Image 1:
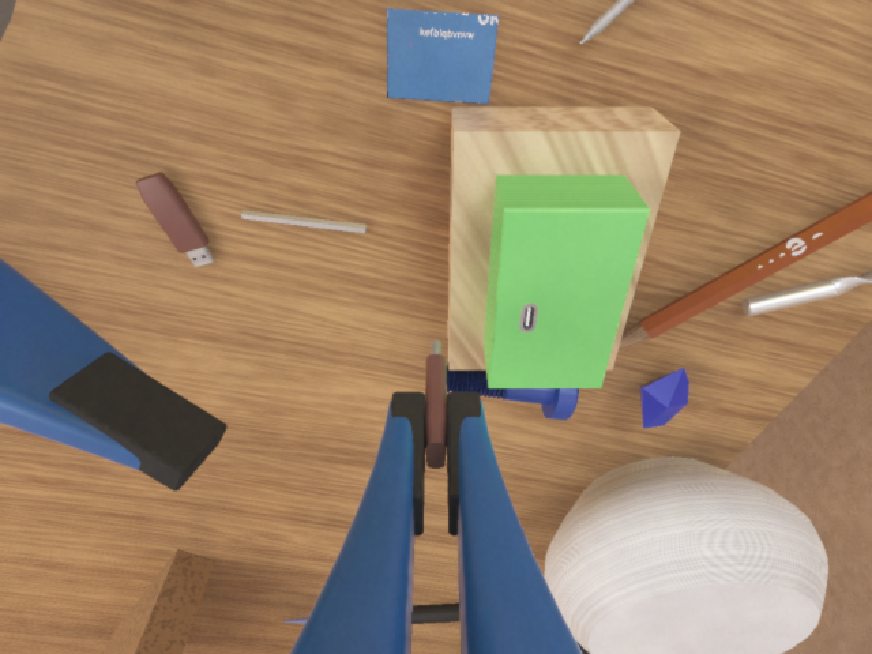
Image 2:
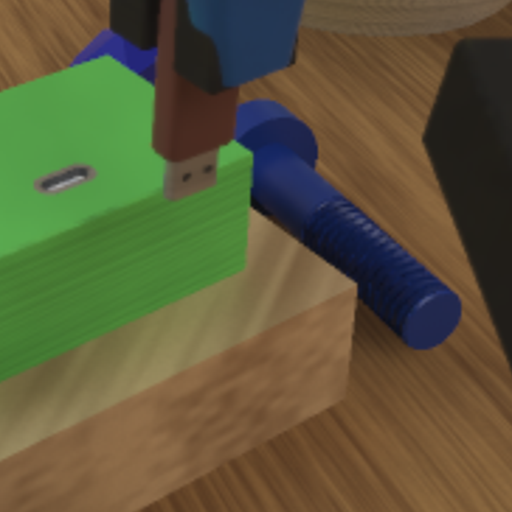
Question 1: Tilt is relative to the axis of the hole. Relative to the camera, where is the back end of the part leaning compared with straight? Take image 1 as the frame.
Away from the camera

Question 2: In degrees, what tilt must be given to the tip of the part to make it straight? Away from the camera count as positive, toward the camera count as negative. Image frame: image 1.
+2°

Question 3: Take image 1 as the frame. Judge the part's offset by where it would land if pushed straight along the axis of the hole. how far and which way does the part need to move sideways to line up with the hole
26 mm right

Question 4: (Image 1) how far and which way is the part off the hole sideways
26 mm left

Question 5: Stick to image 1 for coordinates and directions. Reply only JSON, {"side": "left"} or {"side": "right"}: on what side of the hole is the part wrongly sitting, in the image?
{"side": "left"}
